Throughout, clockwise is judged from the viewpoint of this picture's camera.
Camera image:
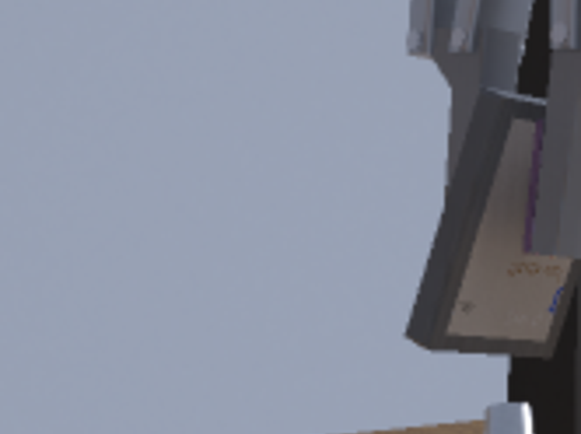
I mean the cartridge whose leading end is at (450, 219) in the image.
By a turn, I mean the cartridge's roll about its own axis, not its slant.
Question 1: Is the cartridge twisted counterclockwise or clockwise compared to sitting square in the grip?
Clockwise
